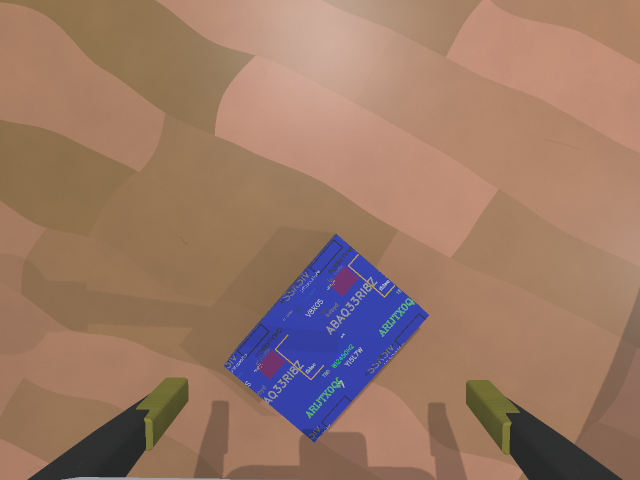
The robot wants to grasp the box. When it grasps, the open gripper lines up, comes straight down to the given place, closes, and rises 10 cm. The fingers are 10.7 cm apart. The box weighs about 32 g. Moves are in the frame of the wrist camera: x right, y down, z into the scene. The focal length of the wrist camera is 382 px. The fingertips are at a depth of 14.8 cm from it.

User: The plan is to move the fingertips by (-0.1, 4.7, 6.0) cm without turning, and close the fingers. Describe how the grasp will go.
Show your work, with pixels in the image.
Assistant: Open fingertips: (224, 431) and (420, 433)
Their height above the table: 1.1 cm
Way in: clear.
The fingers overlap it by 1.3 cm from their tips.
They meet a corner or a slope.
That's too steep for friction to hold.
Answer: It slips out as the fingers close.

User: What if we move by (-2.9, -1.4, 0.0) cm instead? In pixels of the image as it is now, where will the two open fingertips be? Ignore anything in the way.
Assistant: (113, 355) and (389, 357)

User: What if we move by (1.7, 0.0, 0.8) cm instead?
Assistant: (236, 382) and (499, 384)

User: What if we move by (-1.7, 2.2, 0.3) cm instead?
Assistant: (147, 442) and (418, 445)

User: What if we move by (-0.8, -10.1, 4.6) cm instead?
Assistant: (204, 156) and (415, 155)
